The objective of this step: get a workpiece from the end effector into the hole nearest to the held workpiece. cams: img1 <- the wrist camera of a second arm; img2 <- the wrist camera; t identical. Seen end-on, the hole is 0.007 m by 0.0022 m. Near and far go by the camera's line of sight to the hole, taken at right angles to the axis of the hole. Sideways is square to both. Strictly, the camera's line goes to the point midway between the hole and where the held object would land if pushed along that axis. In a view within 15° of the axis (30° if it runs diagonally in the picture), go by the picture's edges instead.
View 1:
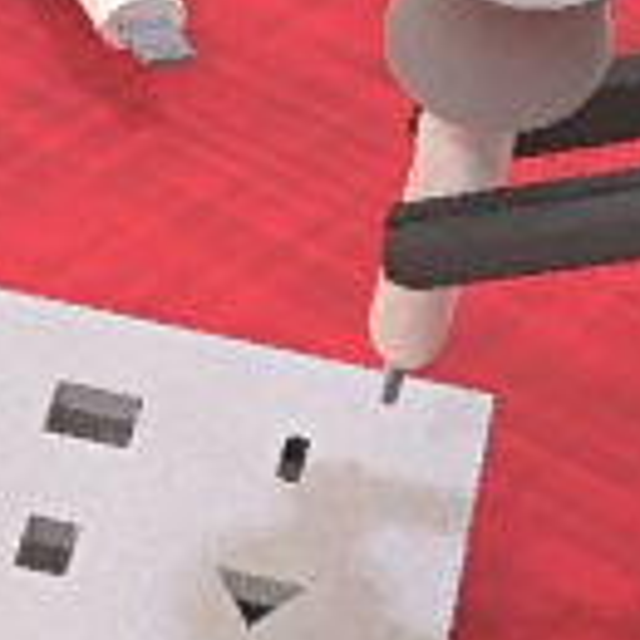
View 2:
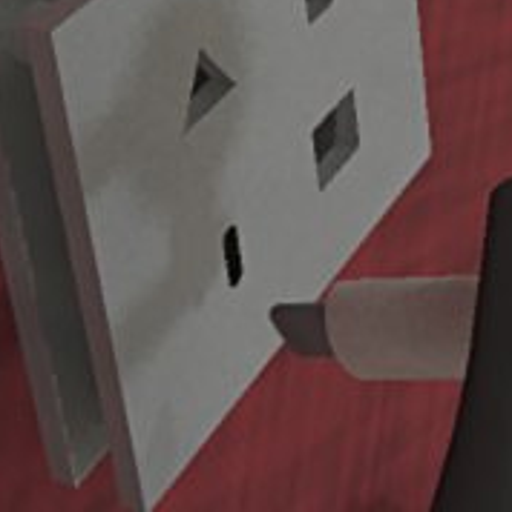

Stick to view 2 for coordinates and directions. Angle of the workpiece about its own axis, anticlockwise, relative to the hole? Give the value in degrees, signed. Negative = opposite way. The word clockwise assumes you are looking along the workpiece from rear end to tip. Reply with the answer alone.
7
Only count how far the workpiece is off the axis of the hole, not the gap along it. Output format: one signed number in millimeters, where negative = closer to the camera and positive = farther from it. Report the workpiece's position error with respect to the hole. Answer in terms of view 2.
-4
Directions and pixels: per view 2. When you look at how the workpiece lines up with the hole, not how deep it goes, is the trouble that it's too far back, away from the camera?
No
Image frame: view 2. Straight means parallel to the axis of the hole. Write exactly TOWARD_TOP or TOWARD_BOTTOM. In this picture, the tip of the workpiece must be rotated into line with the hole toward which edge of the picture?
TOWARD_TOP
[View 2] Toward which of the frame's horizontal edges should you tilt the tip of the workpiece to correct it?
Toward the top edge
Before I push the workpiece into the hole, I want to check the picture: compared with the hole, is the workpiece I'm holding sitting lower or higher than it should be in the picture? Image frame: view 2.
lower
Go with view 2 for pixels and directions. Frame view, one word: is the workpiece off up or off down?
down
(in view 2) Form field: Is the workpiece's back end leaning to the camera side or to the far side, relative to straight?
The back end leans 14° to the camera side.
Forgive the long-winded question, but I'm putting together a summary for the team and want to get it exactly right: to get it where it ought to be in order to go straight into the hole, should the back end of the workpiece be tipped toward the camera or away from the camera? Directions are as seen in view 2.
Away
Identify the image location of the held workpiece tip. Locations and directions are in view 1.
(390, 379)
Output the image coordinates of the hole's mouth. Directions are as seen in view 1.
(293, 458)
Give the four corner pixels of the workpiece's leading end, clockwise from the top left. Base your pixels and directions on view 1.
(386, 353), (400, 354), (395, 406), (380, 404)
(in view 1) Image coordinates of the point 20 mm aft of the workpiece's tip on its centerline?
(438, 224)
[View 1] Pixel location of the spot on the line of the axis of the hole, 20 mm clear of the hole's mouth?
(350, 261)
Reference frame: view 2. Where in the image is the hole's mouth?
(232, 256)
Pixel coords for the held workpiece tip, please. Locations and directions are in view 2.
(283, 330)
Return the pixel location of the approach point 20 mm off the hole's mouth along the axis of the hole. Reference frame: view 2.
(415, 312)
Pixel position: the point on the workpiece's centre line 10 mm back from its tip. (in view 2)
(372, 329)
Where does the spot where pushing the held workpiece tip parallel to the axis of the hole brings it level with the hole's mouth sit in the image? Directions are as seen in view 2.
(193, 301)
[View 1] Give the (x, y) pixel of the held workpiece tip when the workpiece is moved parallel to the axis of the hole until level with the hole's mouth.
(360, 473)
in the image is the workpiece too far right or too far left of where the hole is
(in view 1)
too far right
